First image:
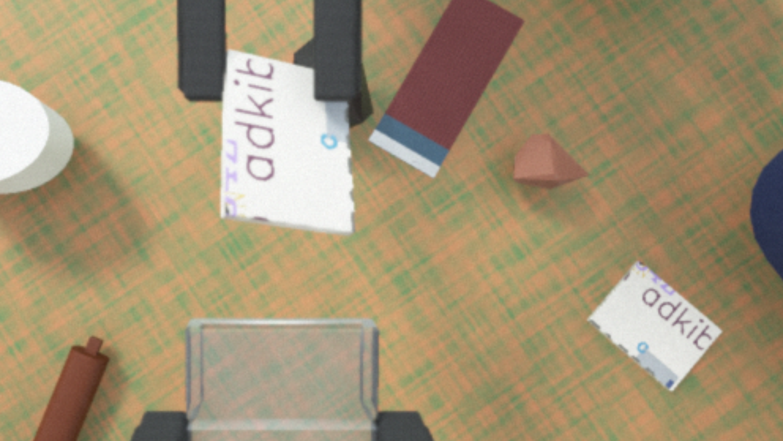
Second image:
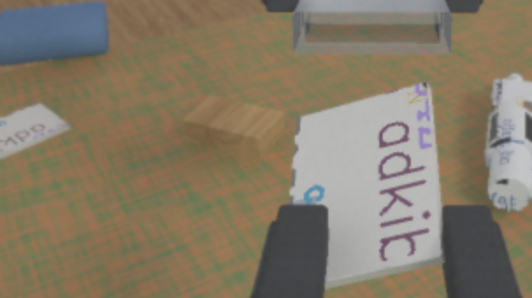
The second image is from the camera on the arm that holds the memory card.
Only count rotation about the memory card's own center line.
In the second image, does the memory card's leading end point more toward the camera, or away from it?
away

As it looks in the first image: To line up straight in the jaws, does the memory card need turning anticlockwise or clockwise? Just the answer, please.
anticlockwise

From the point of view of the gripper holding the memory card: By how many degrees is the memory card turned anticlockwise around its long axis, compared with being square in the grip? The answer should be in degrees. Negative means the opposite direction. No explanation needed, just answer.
22.4

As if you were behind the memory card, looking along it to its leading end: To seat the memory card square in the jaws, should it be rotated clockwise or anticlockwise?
clockwise

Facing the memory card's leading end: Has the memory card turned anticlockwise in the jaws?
no
